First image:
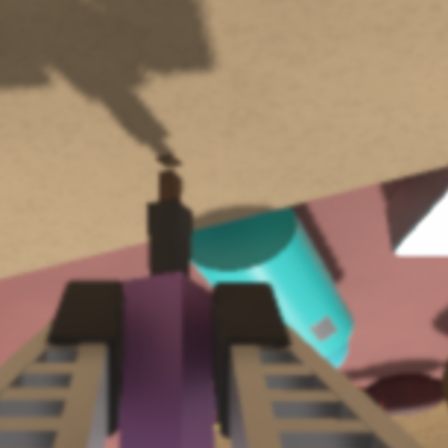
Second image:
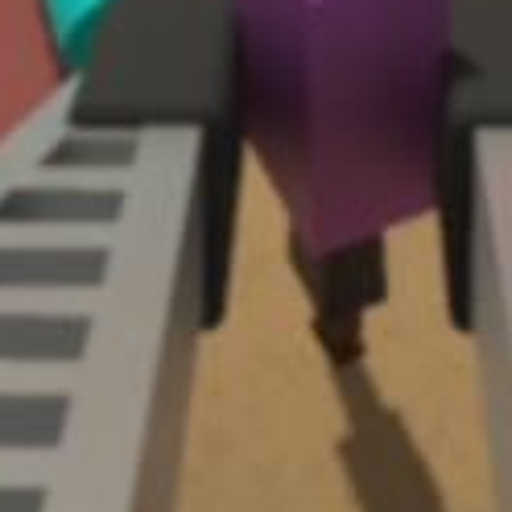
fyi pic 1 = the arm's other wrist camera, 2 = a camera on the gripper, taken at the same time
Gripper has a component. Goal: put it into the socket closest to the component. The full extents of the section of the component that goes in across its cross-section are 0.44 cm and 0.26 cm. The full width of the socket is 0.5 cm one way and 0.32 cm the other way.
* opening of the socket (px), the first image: [169, 161]
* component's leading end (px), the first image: [170, 174]
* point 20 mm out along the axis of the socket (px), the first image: [176, 279]
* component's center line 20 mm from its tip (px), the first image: [169, 296]
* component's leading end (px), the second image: [336, 319]
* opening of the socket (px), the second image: [338, 336]
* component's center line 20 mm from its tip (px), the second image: [337, 153]
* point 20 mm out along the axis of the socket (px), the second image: [321, 186]
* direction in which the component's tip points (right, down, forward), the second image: [-0.01, 0.74, 0.67]
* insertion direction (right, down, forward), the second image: [0.06, 0.70, 0.71]
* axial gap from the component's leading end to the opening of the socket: 2.3 mm
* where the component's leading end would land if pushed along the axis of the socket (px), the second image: [338, 336]
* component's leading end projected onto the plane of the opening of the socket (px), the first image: [169, 161]

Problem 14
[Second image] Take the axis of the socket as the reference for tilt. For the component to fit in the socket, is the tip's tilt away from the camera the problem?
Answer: No

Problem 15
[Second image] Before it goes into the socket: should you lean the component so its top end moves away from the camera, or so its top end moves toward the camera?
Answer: toward

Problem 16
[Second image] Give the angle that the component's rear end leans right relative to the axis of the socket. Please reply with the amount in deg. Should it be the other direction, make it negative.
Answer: 4.0

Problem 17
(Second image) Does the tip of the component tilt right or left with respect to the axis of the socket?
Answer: left

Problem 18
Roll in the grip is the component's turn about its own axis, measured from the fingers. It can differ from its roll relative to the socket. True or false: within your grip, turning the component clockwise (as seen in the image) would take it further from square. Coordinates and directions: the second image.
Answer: False

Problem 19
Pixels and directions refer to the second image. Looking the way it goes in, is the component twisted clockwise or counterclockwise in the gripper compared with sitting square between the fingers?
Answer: It's twisted counterclockwise in the gripper.

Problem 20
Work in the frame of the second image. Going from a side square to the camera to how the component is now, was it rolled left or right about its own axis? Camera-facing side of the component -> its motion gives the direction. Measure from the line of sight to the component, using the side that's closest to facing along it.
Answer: right

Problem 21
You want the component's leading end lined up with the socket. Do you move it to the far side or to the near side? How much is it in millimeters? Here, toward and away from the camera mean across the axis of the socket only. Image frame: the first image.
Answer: 0.0 mm
